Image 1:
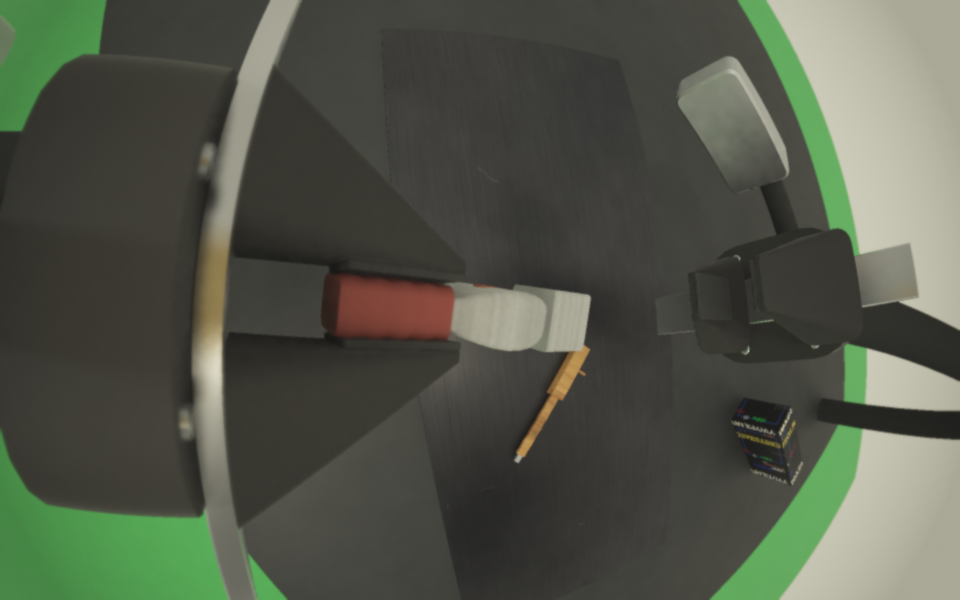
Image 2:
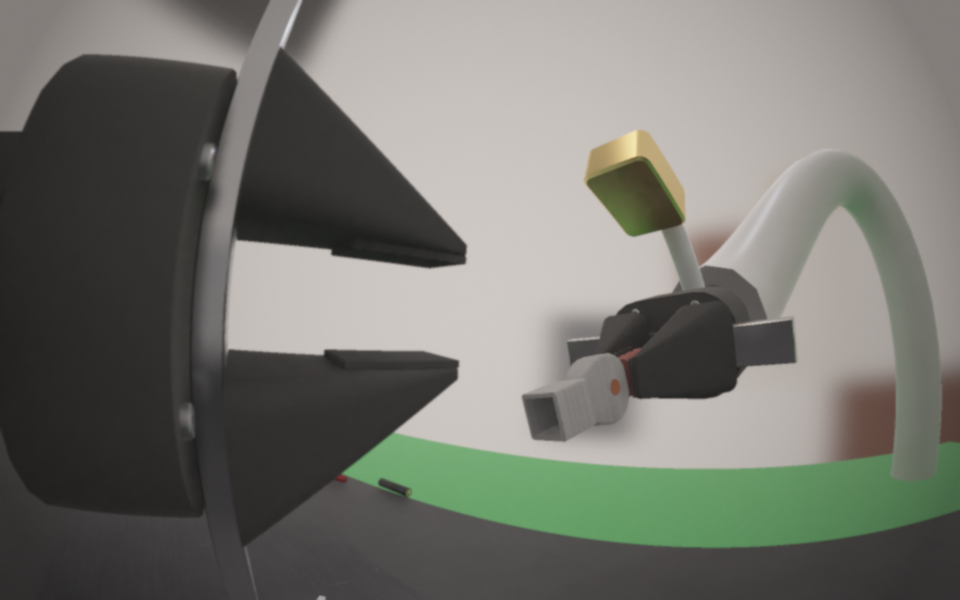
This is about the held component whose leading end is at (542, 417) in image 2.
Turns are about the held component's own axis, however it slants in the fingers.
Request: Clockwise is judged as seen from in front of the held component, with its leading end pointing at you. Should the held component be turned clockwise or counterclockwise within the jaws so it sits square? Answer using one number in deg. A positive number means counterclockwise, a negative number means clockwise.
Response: -6
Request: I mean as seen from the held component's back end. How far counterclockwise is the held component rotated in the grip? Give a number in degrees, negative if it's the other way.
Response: -6
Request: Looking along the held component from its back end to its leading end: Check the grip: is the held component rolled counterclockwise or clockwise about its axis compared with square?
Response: clockwise
